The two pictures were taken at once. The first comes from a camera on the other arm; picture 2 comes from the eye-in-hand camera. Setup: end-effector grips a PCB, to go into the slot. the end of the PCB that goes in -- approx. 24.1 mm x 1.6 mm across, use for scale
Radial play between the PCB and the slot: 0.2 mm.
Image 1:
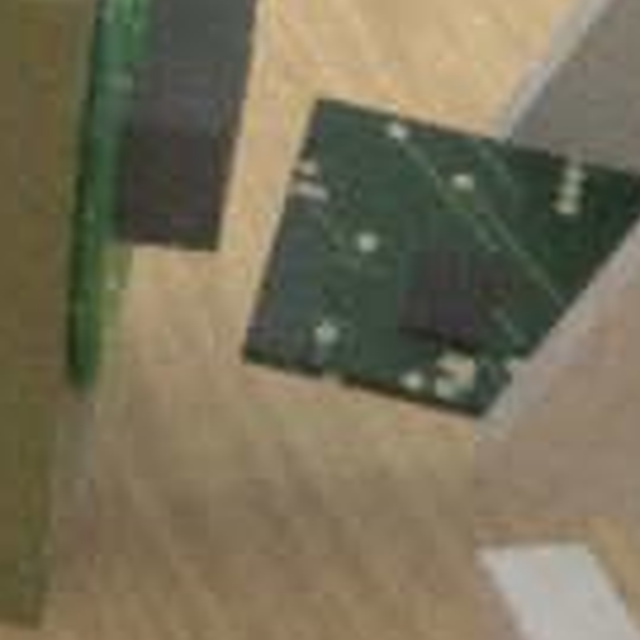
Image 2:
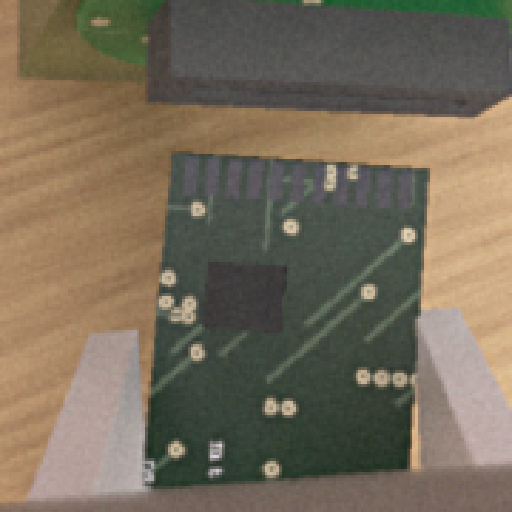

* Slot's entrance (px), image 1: (241, 93)
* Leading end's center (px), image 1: (278, 223)
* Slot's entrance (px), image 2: (333, 98)
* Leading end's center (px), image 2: (300, 160)
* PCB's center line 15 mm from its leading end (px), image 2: (288, 322)
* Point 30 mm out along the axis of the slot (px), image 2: (350, 446)
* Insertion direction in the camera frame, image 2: [-0.05, -0.97, 0.24]
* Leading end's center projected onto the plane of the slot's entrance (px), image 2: (299, 124)
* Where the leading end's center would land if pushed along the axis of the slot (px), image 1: (230, 218)

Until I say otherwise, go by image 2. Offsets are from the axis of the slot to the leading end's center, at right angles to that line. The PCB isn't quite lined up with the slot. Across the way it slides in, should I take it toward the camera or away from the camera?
toward

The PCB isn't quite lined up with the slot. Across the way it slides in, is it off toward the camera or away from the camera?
away

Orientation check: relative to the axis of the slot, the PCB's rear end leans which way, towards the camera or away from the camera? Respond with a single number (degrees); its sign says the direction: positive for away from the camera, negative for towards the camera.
4

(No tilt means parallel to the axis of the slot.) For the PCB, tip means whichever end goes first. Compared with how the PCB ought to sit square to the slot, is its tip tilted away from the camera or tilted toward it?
Toward it

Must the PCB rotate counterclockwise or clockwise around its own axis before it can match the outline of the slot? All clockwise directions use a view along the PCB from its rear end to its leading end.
Clockwise

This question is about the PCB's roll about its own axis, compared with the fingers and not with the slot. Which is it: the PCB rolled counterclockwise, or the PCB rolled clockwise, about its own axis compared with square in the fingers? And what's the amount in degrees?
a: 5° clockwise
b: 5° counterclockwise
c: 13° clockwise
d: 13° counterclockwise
b

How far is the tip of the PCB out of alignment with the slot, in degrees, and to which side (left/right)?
7 degrees, right

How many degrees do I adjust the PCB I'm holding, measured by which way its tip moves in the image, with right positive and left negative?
-7°

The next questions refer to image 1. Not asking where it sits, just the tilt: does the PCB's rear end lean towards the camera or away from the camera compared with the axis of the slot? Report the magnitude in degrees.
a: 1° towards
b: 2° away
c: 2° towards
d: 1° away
c

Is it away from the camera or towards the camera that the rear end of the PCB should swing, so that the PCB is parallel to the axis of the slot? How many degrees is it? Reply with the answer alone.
2° away
